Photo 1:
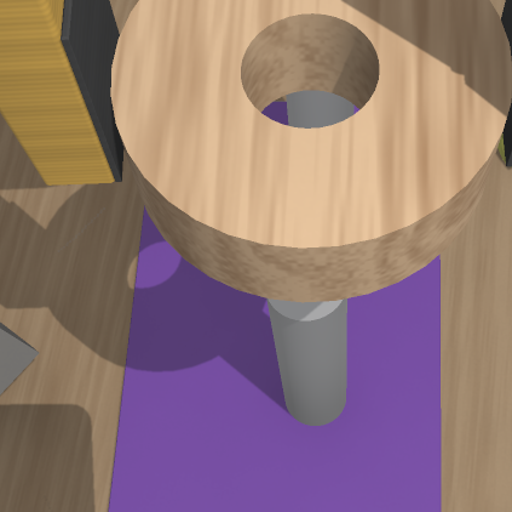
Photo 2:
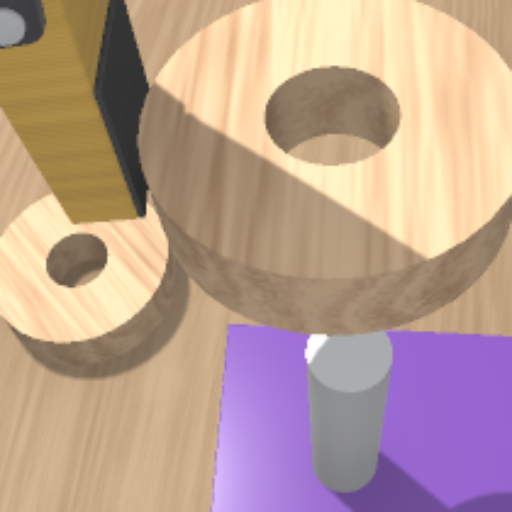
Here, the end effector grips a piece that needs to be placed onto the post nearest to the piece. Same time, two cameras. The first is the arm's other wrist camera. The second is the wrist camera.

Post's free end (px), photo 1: [305, 283]
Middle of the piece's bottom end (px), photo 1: [310, 141]
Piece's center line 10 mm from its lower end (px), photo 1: [310, 90]
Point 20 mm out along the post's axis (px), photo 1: [300, 224]
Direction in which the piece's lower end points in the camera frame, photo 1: [0.04, 0.30, 0.95]
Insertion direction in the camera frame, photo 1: [0.08, 0.31, 0.95]
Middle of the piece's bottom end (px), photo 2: [336, 180]
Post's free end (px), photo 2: [349, 352]
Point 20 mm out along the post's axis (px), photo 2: [351, 297]
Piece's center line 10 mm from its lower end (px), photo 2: [333, 132]
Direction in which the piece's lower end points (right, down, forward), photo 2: [0.07, 0.33, 0.94]
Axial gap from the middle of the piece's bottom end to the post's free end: 45.9 mm
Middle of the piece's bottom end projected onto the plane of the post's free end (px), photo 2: [335, 335]
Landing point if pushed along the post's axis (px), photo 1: [319, 300]

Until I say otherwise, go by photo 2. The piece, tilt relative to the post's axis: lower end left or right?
Right

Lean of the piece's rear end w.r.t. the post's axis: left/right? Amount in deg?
Left, 2°

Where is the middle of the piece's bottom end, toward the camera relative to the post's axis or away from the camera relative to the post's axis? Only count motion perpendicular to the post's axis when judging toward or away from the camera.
Away

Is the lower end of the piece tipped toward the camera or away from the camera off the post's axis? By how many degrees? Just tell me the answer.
Toward, 1°

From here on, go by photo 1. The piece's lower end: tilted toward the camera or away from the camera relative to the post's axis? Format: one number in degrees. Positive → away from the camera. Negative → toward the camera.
1
